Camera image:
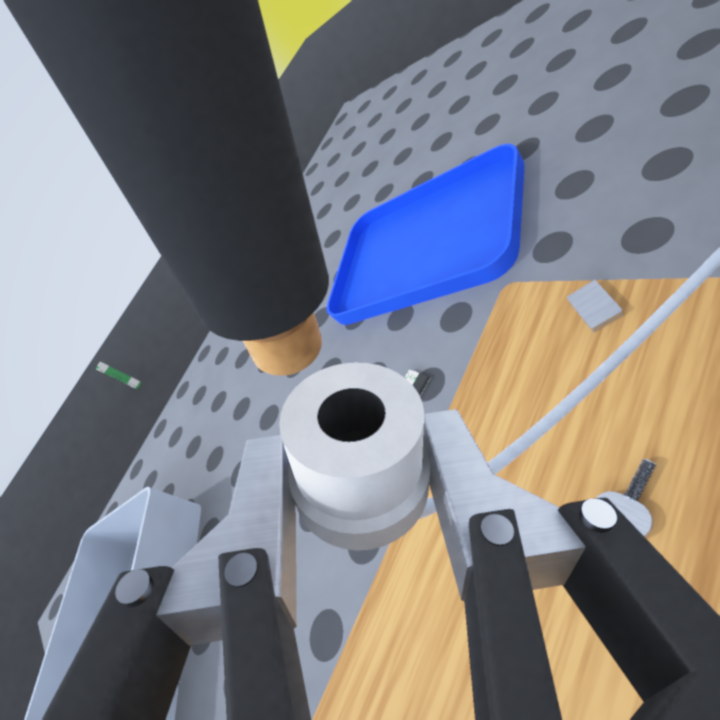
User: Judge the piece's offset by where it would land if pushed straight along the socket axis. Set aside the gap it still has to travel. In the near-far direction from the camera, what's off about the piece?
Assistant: It's too far from the camera.
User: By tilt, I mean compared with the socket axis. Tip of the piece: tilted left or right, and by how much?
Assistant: Right by 5°
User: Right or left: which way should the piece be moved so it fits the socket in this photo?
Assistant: right
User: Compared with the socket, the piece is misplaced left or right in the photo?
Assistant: Left
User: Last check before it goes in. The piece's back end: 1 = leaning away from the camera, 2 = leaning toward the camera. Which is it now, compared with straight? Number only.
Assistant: 2
